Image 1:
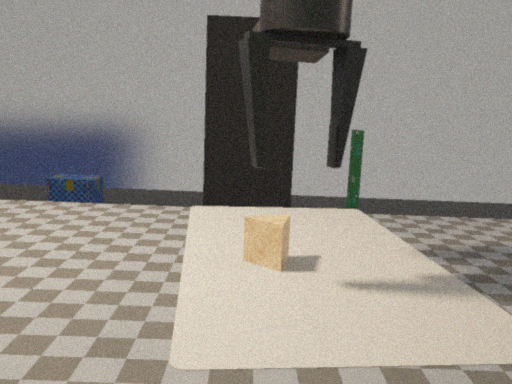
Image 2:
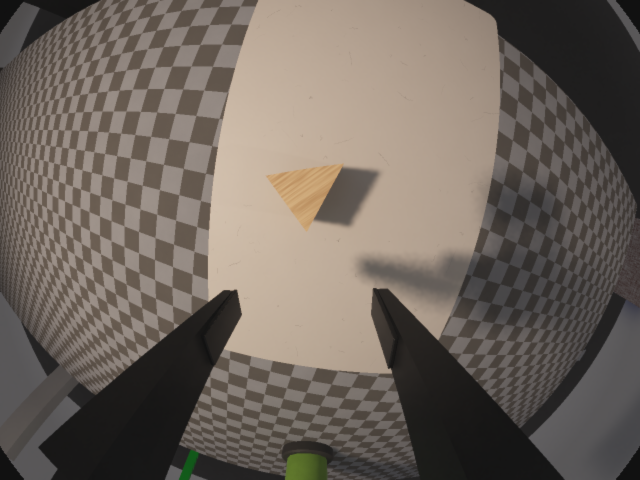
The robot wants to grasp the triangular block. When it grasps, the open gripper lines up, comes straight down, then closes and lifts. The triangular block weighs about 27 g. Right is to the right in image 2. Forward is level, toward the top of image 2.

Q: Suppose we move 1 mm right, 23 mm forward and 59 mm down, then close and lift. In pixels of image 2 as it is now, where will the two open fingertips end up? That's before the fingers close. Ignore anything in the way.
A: (266, 228) and (359, 225)

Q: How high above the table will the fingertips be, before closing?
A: 40 mm

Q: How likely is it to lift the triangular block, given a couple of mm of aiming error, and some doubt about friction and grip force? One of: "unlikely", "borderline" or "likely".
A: borderline

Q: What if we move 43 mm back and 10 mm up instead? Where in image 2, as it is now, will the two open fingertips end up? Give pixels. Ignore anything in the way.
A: (248, 378) and (365, 379)

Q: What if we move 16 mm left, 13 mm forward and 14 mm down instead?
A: (216, 266) and (335, 265)

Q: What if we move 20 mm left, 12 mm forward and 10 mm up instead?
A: (189, 285) and (328, 287)

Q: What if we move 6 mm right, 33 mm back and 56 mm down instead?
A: (276, 304) and (361, 302)

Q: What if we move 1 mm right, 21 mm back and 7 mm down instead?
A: (251, 329) and (367, 328)

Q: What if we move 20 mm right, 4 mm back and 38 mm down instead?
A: (291, 278) and (391, 275)

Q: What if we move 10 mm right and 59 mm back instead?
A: (273, 385) and (377, 384)

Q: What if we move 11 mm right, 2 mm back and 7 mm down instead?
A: (265, 299) and (389, 296)
